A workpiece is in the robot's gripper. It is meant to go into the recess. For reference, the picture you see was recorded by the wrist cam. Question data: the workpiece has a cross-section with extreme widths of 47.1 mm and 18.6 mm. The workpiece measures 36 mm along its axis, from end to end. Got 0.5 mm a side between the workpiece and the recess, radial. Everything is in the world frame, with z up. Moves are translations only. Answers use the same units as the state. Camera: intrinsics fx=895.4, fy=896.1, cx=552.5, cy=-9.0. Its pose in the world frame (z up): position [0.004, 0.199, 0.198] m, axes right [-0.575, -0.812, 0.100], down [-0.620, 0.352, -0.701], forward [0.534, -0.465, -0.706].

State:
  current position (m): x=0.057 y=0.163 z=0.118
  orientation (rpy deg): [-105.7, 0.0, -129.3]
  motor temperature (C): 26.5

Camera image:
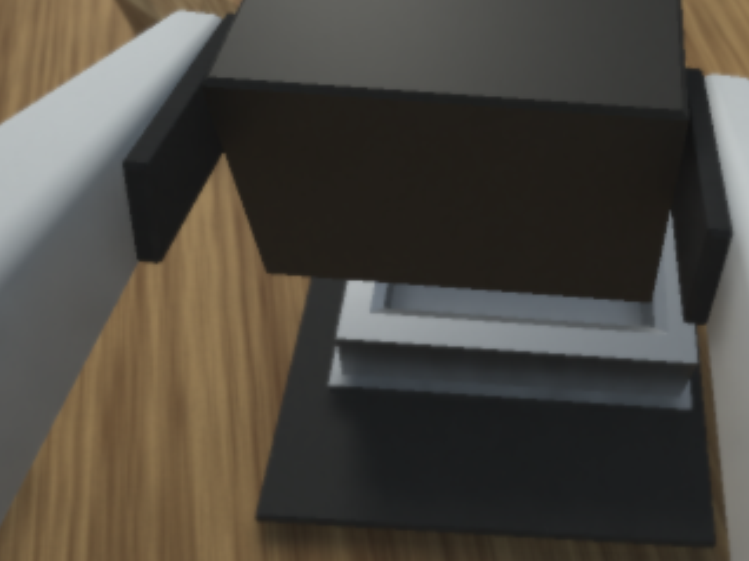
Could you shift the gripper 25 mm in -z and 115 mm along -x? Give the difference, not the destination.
x=-0.115 y=0.000 z=-0.025
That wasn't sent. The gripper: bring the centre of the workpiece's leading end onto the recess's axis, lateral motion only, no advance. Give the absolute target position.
x=0.067 y=0.143 z=0.118
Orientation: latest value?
[-105.7, 0.0, -129.3]
